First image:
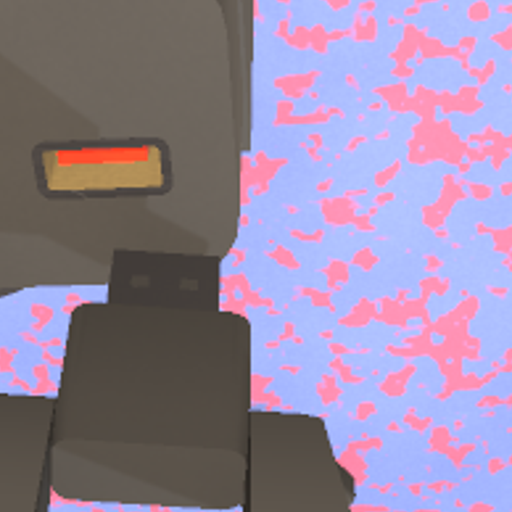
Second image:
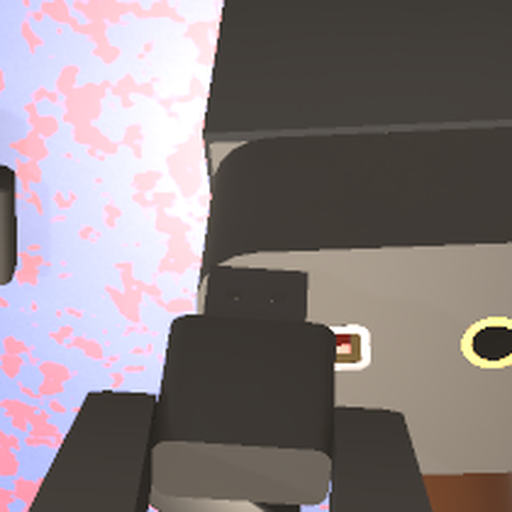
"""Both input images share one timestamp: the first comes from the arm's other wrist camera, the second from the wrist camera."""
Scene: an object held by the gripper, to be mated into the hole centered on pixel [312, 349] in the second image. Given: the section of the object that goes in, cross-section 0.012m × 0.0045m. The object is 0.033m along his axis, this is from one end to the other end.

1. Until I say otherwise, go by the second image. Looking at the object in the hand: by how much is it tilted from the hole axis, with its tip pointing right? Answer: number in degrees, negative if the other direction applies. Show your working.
Tip at (258, 282)
30 mm back along its center line: (243, 454)
If it were straight, that would be at (243, 454)
The difference has a component of 0.0 px right
At about 9.51 px/mm, that's 0.0 / 9.51 = 0.0 mm
Its rear end leans asin(0.0 / 30) = 0° that way
Final answer: 0
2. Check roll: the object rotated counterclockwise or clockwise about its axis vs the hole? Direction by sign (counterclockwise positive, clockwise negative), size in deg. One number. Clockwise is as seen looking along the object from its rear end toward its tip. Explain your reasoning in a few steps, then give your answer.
Across its tip, its midline runs from (209, 278) to (307, 285)
Matched to the hole, that would run from (209, 283) to (307, 280)
So it's rolled about 8° clockwise
Final answer: -8
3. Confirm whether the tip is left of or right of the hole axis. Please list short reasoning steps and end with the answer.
Tip at (258, 282), hole at (312, 349)
Gap along the axis ≈ 1.6 mm
Pushed straight in, it lands at (259, 274)
Its miss has a component of 58.1 px left
Scale that way ≈ 7.96 px/mm
Offset = 58.1 / 7.96 = 7.3 mm
Final answer: Left
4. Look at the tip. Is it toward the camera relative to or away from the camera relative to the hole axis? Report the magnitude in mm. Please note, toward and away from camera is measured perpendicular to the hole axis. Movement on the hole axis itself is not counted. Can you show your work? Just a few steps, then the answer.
The second image: tip at (258, 282), hole at (312, 349)
The first image: tip at (166, 267), hole at (102, 168)
Let g be the gap along the axis, d the offset away from the second image's camera, and s the offset to the right in the second image
s ≈ -7.3 mm
In the second image it looks -7.9 mm out along the axis: 0.64 g + 0.77 d + 0.03 s = -7.9
In the first image it looks 9.5 mm out along the axis: 0.55 g - 0.83 d + 0.11 s = 9.5
Solving: g = 1.6 mm, d = -11.3 mm
Final answer: Toward, 11.3 mm
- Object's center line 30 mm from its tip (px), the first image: (149, 454)
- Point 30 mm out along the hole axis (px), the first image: (74, 348)
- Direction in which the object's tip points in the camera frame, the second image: [0.03, -0.69, 0.72]
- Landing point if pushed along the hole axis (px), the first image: (167, 259)
